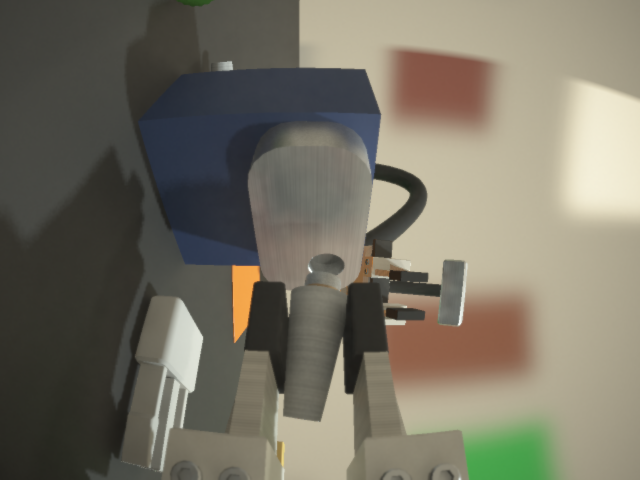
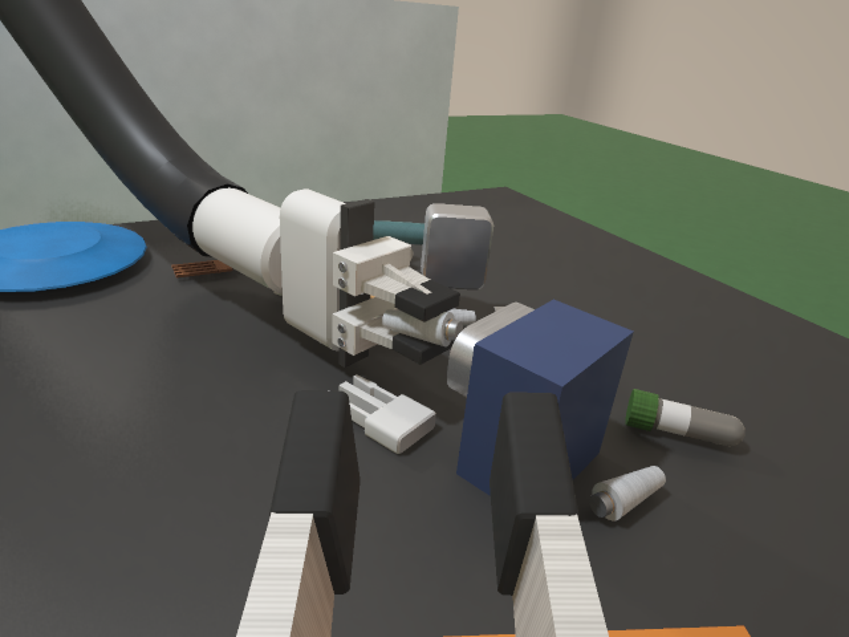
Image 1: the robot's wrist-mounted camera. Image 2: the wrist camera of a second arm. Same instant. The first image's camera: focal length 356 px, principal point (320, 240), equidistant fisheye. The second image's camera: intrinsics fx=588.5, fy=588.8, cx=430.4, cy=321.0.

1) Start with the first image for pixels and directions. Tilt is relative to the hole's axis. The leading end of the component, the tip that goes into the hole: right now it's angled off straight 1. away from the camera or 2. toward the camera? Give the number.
2
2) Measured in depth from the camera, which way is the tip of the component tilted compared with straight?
Toward the camera
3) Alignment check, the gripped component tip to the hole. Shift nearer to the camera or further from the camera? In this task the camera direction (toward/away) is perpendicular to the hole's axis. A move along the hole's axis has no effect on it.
Further
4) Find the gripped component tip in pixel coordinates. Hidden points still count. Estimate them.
(323, 278)
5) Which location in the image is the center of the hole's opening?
(326, 265)
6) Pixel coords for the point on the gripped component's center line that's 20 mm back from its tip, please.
(312, 350)
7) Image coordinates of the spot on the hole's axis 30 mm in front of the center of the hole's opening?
(327, 352)
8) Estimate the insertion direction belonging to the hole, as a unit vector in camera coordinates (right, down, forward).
[0.00, -0.71, 0.71]
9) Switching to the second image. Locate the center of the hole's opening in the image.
(468, 345)
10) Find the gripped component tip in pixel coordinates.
(459, 331)
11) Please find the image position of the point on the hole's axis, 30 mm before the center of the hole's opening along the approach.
(417, 320)
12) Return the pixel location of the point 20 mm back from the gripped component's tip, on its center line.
(419, 324)
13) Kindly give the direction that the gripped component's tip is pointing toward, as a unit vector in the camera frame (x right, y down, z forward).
[0.90, 0.15, -0.41]
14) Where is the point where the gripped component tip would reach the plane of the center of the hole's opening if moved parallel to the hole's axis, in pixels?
(480, 341)
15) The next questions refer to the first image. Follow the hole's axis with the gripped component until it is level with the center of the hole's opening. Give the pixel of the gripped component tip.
(323, 246)
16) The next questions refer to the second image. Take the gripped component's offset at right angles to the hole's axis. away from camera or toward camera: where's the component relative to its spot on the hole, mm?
away from camera, 7.7 mm
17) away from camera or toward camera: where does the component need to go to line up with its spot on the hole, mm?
toward camera, 7.7 mm
